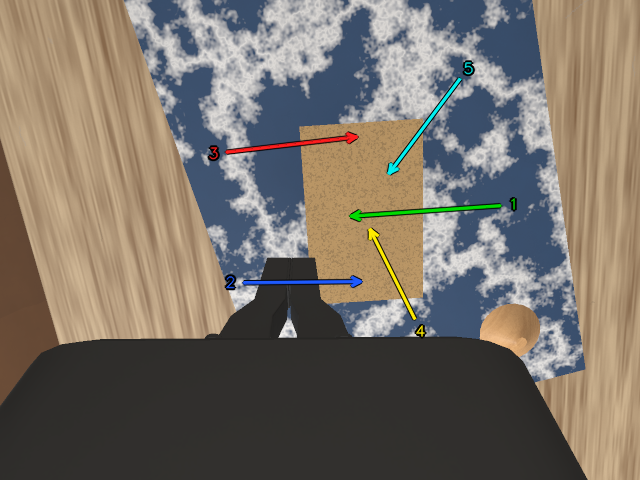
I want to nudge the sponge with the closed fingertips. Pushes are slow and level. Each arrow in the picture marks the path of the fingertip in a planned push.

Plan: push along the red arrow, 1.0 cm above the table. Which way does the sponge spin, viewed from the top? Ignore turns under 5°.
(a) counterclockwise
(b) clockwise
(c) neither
b
